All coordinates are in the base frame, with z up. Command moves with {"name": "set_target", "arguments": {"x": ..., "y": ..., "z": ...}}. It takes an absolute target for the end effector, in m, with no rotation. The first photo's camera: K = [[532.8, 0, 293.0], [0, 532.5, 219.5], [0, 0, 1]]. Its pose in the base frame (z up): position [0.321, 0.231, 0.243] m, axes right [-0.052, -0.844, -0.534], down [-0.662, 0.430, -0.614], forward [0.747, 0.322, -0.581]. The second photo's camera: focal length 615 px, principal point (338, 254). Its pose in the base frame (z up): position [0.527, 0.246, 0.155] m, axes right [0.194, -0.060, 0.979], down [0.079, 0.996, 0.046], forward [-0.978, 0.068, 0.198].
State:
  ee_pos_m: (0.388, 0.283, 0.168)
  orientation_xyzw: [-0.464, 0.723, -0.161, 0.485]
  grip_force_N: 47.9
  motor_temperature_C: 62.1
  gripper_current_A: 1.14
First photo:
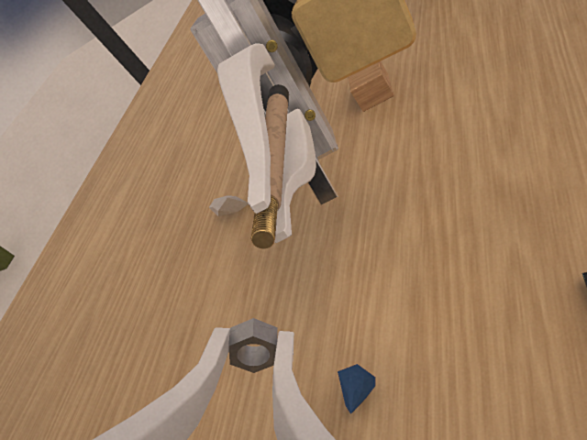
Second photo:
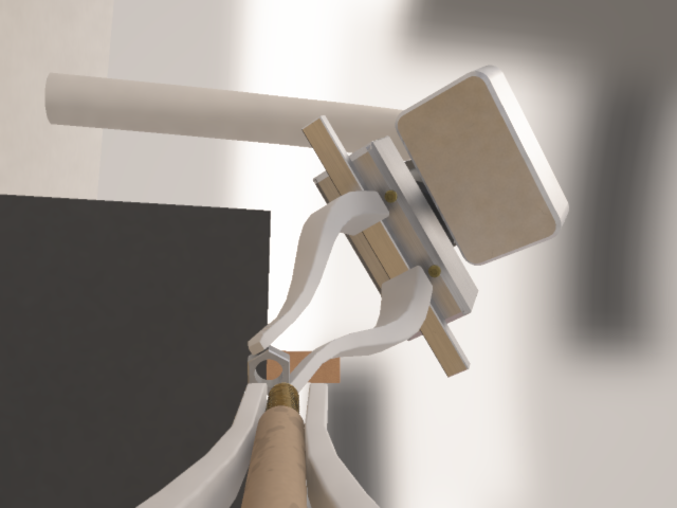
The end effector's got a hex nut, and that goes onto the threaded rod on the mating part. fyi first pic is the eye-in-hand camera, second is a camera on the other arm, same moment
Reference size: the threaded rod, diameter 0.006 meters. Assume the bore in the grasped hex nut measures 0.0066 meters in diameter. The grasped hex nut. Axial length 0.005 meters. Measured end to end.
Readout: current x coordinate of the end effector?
0.388 m
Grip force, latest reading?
47.9 N
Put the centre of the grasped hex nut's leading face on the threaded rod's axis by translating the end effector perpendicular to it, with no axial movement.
{"name": "set_target", "arguments": {"x": 0.389, "y": 0.280, "z": 0.172}}
